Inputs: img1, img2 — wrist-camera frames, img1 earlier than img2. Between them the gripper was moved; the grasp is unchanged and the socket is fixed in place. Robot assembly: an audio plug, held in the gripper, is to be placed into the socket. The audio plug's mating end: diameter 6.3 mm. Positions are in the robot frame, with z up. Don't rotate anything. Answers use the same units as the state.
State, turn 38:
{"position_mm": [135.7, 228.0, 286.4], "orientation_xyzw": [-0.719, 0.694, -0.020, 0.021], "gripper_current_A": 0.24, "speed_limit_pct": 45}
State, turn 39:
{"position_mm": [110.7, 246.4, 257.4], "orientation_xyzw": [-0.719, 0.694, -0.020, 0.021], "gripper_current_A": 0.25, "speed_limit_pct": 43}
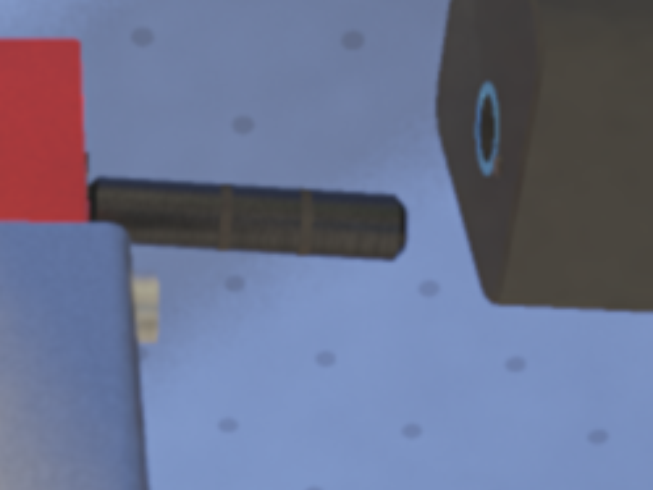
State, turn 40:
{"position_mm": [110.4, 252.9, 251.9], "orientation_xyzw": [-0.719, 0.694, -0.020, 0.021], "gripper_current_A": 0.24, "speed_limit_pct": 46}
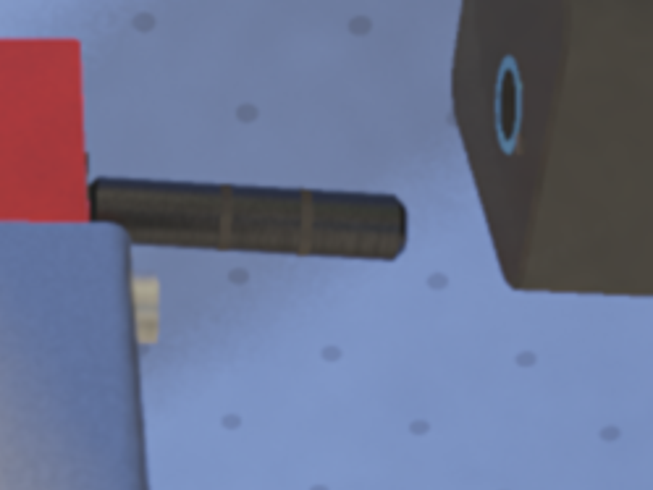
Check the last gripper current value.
0.24 A

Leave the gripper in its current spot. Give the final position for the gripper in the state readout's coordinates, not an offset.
[110.4, 252.9, 251.9]

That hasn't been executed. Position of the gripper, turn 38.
[135.7, 228.0, 286.4]
